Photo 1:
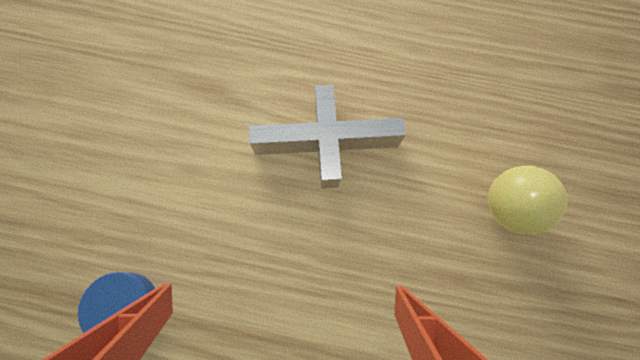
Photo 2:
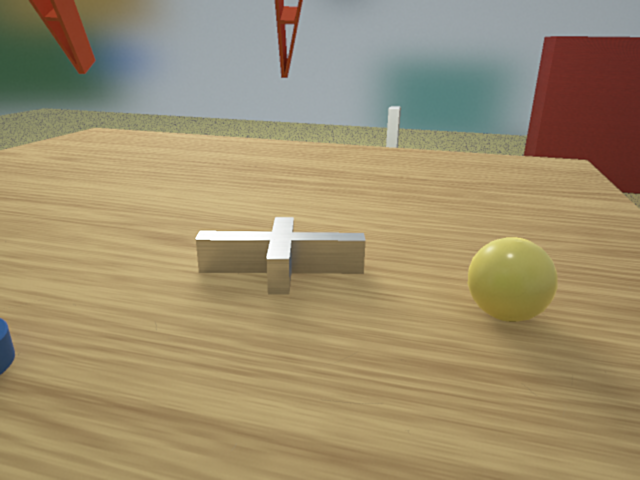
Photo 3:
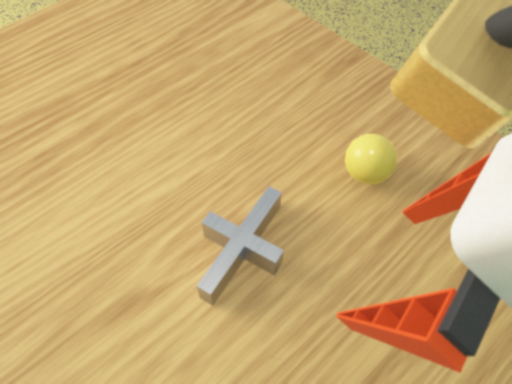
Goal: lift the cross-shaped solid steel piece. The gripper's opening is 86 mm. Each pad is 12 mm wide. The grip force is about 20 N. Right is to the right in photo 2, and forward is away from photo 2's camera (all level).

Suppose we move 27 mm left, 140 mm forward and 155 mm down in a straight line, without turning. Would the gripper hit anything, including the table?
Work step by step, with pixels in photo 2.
Path of the gripper's tip: (185, 68) to (213, 257)
Height above the table: 159 mm to 3 mm
After 180 mm, a finger hits the cross-shaped solid steel piece at (266, 240).
Answer: Yes.
